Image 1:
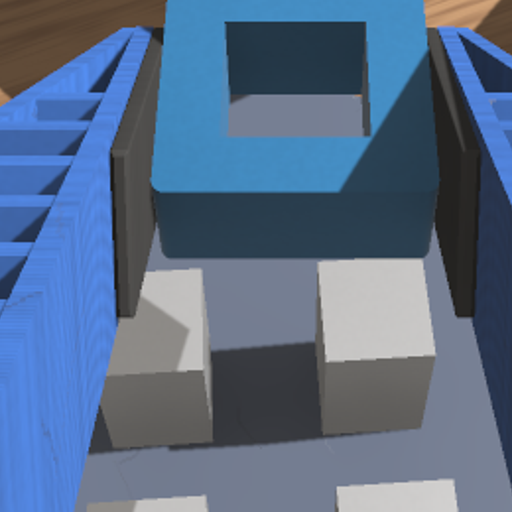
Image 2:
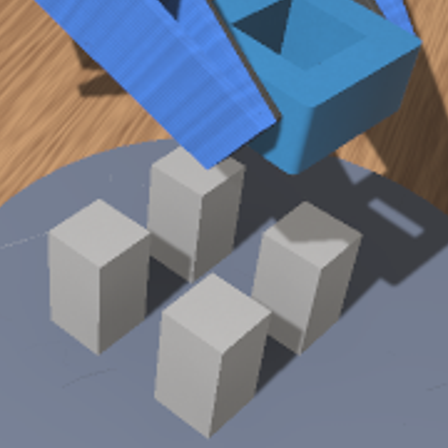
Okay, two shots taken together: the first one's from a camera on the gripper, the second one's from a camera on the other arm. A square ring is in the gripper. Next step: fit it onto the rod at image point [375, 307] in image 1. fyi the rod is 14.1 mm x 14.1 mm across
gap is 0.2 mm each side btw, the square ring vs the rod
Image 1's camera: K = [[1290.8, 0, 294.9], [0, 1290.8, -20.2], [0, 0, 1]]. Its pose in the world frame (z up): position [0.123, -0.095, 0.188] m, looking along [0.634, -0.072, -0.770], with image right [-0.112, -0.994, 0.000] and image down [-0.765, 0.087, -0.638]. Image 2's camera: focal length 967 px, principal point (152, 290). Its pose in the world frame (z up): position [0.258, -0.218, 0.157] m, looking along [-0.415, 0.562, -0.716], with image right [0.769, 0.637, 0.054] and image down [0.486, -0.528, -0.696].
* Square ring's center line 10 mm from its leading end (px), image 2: (295, 44)
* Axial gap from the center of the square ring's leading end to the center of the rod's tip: 40.6 mm
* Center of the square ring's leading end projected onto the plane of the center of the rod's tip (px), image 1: (295, 316)
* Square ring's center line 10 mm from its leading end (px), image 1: (295, 91)
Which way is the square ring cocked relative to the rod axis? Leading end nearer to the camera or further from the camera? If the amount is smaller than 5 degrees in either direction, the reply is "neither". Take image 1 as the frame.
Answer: neither
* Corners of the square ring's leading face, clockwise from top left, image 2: (162, 88), (275, 31), (402, 109), (292, 178)
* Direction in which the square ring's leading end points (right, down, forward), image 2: [-0.09, 0.67, 0.74]
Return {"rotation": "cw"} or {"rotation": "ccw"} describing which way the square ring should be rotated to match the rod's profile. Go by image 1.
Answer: {"rotation": "ccw"}
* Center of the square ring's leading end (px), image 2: (283, 98)
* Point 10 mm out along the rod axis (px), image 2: (222, 272)
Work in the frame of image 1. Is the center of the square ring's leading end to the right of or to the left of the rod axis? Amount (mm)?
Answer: 10.4 mm left
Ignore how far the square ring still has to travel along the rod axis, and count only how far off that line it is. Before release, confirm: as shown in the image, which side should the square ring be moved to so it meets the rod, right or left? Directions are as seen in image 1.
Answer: Right
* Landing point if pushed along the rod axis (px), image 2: (250, 280)
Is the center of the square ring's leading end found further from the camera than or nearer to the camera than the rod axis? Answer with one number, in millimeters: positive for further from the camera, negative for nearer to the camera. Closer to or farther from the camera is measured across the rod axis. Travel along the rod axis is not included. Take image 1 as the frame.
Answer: -2.0
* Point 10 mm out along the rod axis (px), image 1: (379, 271)
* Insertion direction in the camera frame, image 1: [0.00, 0.64, 0.77]
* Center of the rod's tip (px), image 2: (217, 311)
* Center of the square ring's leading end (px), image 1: (295, 149)
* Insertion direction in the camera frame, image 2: [-0.05, 0.70, 0.72]
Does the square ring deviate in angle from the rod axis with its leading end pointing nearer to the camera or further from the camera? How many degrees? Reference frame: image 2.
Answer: 2 degrees further
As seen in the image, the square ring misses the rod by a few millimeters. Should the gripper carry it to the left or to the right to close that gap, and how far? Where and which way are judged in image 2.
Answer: To the left, 5.2 mm
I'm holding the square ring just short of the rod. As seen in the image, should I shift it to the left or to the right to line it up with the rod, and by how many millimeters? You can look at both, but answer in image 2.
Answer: To the left, 5.2 mm
